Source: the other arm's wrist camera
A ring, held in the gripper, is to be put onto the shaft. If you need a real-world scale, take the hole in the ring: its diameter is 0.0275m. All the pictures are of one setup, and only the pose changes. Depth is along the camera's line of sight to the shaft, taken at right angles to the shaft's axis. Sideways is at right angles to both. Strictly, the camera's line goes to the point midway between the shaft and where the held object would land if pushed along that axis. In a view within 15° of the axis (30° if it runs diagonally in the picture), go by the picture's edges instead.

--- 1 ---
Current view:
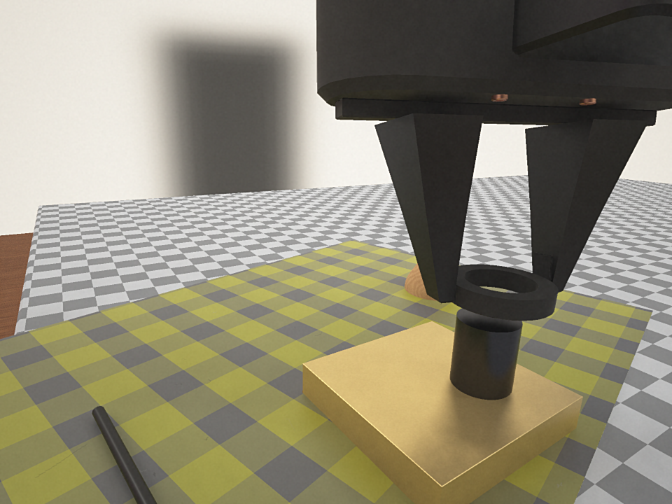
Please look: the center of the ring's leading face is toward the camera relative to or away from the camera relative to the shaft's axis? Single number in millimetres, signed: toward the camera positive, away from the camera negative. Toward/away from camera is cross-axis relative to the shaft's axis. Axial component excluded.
0

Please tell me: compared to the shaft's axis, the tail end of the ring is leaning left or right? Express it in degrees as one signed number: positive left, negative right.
-1

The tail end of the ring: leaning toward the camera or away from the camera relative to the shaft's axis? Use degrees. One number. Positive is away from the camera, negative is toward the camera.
1
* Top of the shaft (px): [488, 318]

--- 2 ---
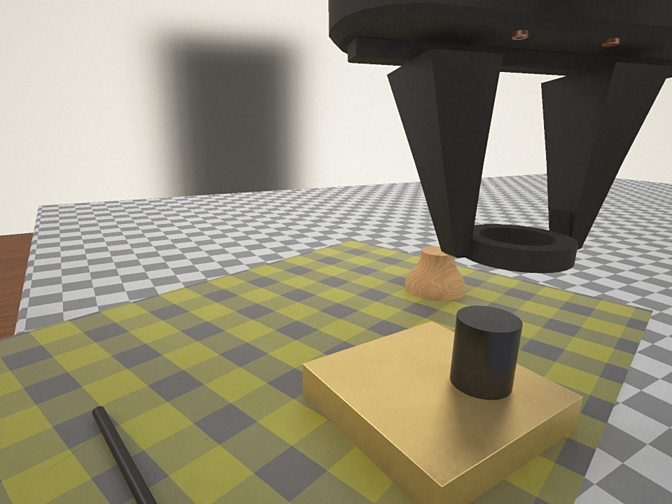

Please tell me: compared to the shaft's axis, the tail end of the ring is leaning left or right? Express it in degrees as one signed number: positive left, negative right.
0

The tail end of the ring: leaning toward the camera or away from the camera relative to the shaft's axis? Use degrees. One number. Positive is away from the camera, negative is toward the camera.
0
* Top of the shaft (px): [488, 318]
